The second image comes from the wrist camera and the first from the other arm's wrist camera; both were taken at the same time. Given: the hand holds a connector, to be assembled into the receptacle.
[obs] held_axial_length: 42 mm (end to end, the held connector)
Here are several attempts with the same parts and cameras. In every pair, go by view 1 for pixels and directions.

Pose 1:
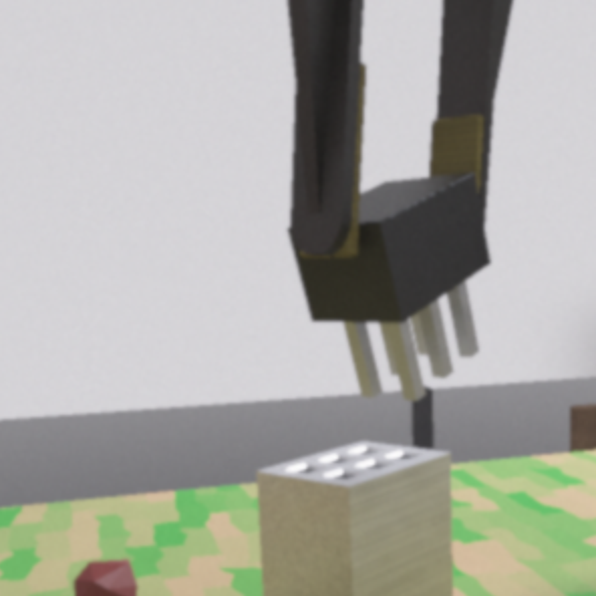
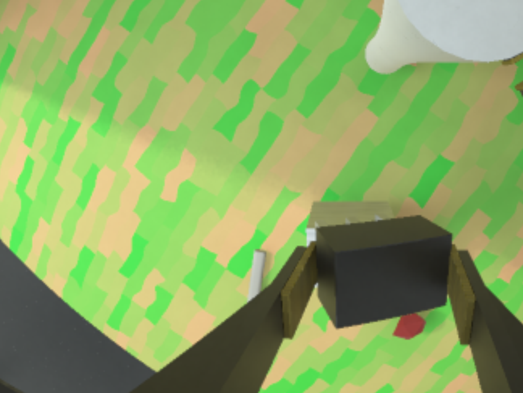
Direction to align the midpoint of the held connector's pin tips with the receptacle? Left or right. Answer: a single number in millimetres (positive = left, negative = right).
16.4
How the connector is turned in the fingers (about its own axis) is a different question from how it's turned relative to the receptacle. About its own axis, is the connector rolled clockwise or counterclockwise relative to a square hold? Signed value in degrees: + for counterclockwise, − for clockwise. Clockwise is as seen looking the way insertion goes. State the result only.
0
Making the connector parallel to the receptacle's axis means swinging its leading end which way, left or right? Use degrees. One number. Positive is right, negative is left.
-11
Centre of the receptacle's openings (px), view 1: [356, 461]
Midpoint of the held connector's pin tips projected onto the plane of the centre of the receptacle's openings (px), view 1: [424, 469]
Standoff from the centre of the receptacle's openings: 23.0 mm

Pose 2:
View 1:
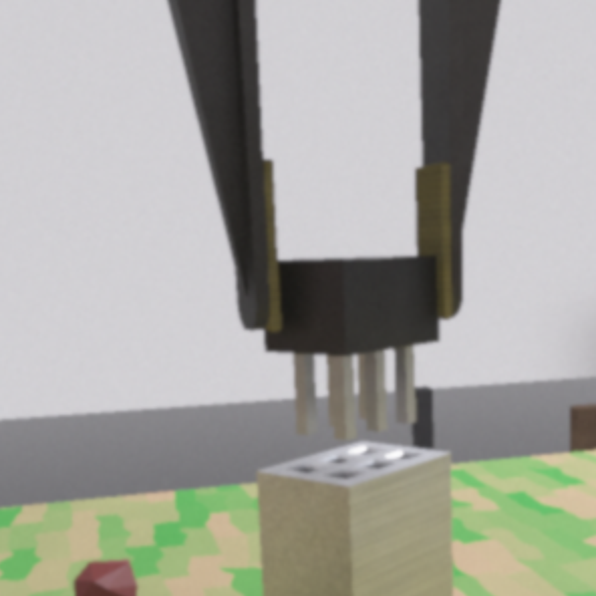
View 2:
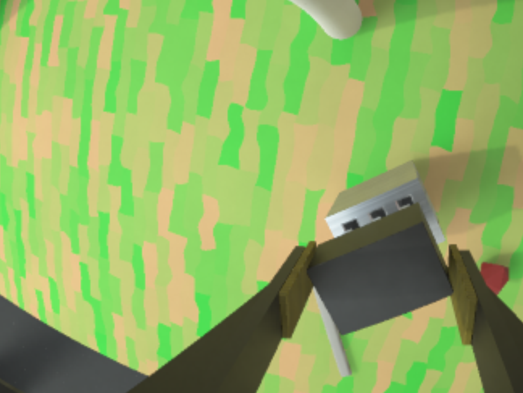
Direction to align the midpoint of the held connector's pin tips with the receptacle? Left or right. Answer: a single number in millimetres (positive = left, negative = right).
0.6
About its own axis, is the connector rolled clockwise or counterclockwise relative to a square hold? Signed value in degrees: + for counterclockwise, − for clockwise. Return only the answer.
25
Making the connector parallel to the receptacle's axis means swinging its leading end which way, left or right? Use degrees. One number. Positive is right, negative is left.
0
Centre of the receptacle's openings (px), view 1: [356, 461]
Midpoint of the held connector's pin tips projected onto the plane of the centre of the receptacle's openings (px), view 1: [358, 461]
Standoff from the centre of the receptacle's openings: 8.6 mm

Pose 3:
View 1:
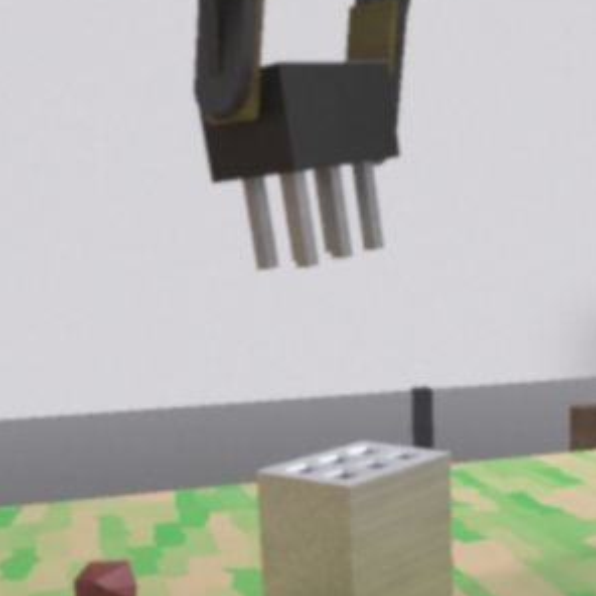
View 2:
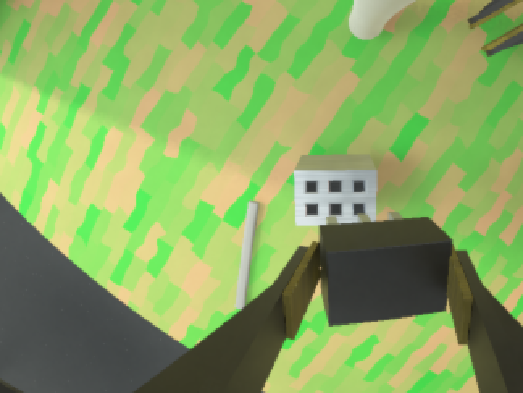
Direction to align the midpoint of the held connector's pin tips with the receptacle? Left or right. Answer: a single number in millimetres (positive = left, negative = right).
-6.4
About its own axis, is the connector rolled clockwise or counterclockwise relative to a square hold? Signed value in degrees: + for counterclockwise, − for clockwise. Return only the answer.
0
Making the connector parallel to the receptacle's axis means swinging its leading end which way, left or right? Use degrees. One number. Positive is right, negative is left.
-6
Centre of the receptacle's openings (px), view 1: [356, 461]
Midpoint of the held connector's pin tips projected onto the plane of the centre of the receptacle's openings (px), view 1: [330, 469]
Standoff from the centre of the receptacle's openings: 50.1 mm

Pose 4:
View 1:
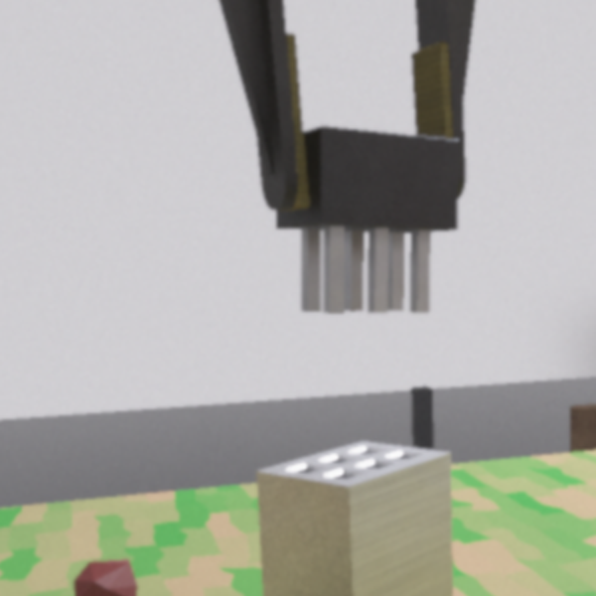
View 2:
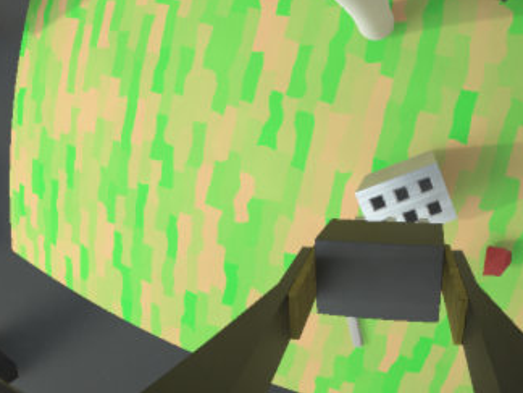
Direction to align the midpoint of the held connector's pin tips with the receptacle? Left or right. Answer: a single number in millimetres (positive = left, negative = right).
3.4
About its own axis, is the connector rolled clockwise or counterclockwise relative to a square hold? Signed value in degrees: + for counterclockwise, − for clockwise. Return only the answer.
0
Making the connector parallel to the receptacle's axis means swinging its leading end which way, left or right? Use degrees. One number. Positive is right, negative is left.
2
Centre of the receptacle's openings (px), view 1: [356, 461]
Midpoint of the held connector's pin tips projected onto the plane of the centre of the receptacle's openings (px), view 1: [369, 457]
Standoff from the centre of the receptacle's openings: 36.7 mm

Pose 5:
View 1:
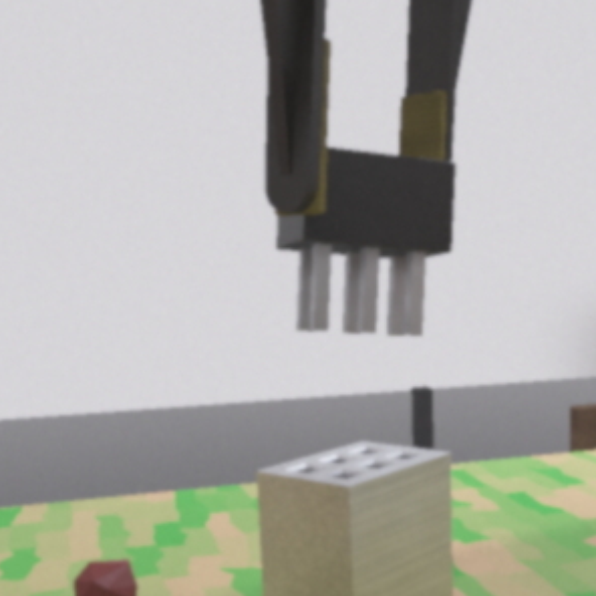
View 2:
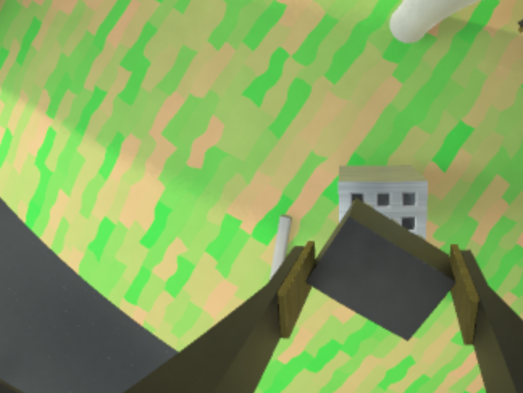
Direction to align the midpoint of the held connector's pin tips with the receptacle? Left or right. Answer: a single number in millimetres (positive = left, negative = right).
1.6
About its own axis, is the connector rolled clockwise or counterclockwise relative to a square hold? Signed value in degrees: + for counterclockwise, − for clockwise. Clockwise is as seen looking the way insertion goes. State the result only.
-32
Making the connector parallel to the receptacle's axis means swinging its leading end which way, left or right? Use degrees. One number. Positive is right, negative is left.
4
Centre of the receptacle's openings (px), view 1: [356, 461]
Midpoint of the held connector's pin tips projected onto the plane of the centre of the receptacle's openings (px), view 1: [362, 459]
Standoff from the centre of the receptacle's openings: 31.7 mm

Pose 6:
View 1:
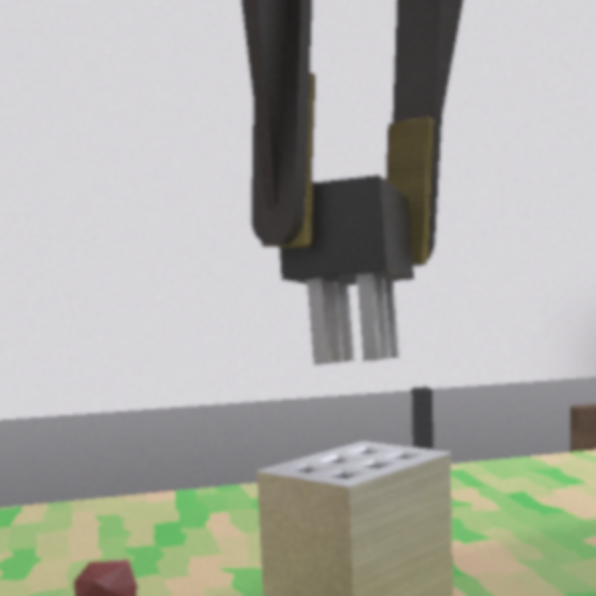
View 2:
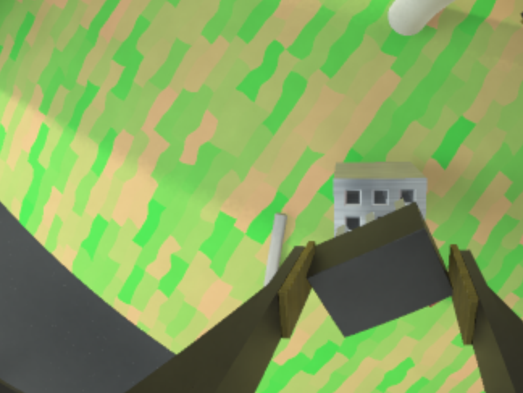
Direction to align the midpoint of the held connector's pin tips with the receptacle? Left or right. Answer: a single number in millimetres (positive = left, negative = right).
1.4
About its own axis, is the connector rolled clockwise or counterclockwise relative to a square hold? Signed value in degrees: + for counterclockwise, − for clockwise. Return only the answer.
26
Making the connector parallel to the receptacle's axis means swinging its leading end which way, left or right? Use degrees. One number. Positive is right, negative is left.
-3
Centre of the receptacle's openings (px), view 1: [356, 461]
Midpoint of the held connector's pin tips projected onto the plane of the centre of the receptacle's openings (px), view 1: [361, 459]
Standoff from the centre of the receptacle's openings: 24.7 mm
